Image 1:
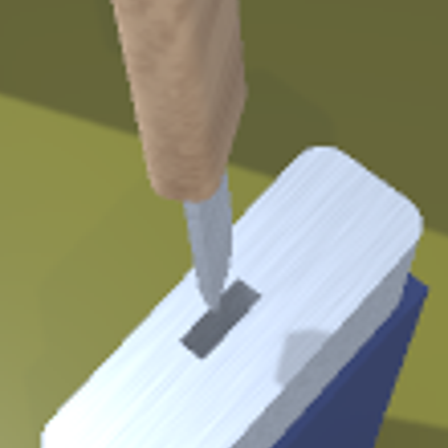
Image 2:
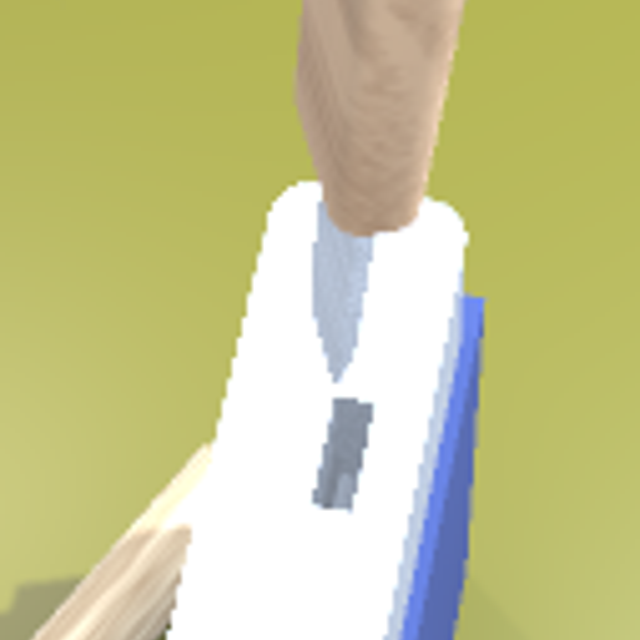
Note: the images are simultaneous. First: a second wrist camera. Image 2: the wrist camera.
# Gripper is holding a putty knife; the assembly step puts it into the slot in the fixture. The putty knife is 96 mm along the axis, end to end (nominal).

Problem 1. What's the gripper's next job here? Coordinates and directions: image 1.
Swing the putty knife's back end 6° right and 2° towards the camera, pivoting on its lower end. Twist it 26° clockwise, as seen from its back end. Move the putty knife 0.003 m away from the camera. Then slide it straight in.
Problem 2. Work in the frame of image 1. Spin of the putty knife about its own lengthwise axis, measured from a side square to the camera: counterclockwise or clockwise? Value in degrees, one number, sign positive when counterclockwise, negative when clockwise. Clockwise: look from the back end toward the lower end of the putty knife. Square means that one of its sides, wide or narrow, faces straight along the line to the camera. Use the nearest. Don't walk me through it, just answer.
-22
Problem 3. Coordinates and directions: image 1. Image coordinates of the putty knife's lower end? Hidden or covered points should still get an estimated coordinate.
(220, 286)
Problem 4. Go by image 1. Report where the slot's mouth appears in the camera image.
(220, 318)
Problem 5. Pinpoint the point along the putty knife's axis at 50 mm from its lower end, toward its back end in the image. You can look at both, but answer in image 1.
(186, 56)
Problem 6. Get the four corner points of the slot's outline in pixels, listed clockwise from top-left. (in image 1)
(238, 277), (262, 296), (202, 360), (178, 341)
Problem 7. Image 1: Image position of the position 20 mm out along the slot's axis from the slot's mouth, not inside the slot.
(224, 255)
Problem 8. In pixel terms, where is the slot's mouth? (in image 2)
(343, 453)
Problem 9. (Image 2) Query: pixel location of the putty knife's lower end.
(326, 350)
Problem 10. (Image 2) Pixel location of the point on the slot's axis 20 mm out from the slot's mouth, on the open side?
(337, 366)
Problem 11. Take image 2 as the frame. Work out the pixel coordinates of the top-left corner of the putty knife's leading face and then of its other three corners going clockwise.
(313, 319), (321, 317), (340, 382), (331, 383)
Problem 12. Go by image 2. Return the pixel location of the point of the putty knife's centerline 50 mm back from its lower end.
(373, 41)
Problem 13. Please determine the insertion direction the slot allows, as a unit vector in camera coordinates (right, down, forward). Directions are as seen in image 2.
[0.01, 0.32, 0.95]
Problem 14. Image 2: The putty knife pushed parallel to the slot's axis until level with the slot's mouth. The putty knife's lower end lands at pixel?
(332, 427)
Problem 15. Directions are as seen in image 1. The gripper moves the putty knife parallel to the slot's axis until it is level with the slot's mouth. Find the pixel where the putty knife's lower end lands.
(217, 339)
